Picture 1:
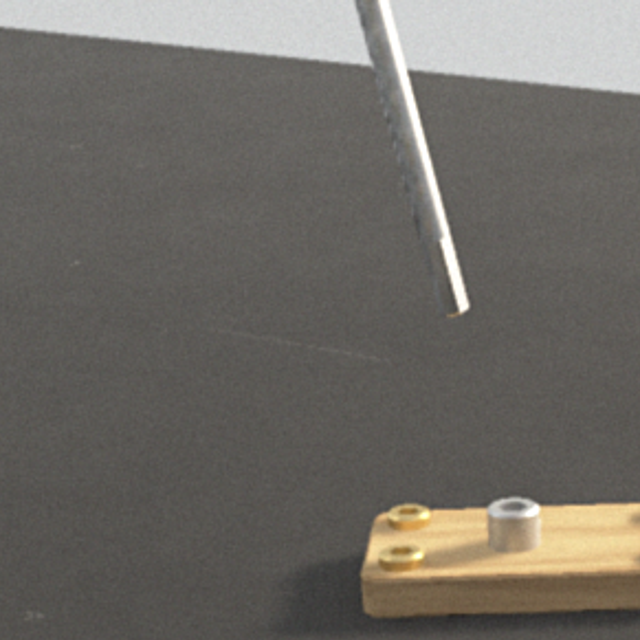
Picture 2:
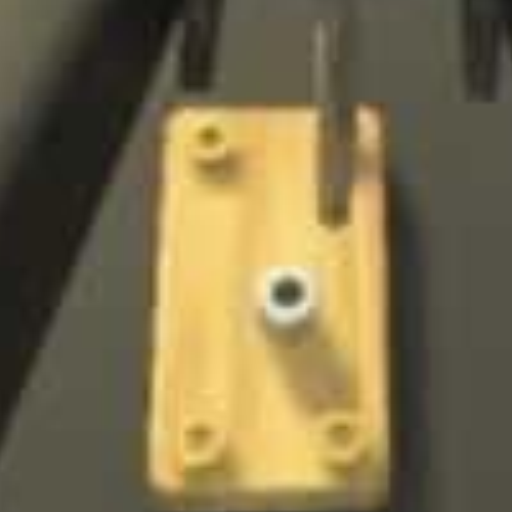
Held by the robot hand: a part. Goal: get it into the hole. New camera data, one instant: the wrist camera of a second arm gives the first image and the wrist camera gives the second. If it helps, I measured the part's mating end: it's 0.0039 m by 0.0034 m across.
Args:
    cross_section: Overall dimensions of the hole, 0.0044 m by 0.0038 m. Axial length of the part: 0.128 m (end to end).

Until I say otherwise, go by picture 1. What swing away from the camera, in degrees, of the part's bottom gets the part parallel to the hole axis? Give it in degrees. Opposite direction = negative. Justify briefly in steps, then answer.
If it were straight, the part would be seen about 76° from end-on
It's seen about 77° from end-on
Its rear end leans 77 - 76 = 1° away from the camera, so its bottom points towards the camera
=> 1
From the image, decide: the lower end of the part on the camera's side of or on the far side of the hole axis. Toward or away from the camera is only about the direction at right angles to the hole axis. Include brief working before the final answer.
Picture 1: bottom at (454, 312), hole at (512, 506)
Picture 2: bottom at (333, 213), hole at (287, 292)
Let g be the gap along the axis, d the offset away from picture 1's camera, and s the offset to the right in picture 1
s ≈ -6.6 mm
In picture 1 it looks 25.8 mm out along the axis: 0.94 g + 0.35 d = 25.8
In picture 2 it looks 4.7 mm across the axis (right is positive): -1.0 d - 0.05 s = 4.7
Solving: g = 29.1 mm, d = -4.4 mm
=> Camera's side
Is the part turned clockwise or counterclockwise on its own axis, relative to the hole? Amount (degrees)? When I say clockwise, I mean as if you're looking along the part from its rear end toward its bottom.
Can't tell exactly from this view: probably between 12° clockwise and 23° counterclockwise. A closer look or another angle would help.
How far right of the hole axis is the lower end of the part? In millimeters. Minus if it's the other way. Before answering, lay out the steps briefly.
Bottom at (454, 312), hole at (512, 506)
Gap along the axis ≈ 29.2 mm
Pushed straight in, it lands at (466, 519)
Its miss has a component of 46.9 px left
Scale that way ≈ 7.13 px/mm
Offset = 46.9 / 7.13 = 6.6 mm
=> -6.6
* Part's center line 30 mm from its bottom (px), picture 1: (392, 83)
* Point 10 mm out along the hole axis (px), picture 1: (509, 438)
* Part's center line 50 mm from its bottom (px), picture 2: (341, 33)
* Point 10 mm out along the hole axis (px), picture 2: (288, 249)
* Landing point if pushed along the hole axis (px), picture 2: (328, 343)
